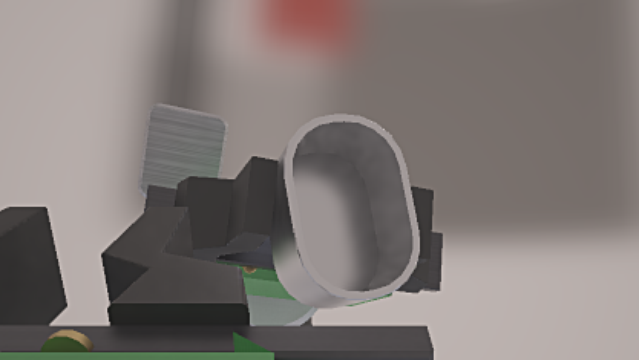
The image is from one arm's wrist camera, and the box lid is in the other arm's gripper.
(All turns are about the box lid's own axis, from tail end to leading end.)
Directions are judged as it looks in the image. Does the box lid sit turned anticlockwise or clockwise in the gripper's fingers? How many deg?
anticlockwise, 16°
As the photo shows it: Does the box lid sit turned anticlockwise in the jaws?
yes
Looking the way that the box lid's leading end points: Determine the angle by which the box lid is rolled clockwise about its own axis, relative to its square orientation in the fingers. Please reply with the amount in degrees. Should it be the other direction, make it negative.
16
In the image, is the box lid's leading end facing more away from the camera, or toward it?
toward
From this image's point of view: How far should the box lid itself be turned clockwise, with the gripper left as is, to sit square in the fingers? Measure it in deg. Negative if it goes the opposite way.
16
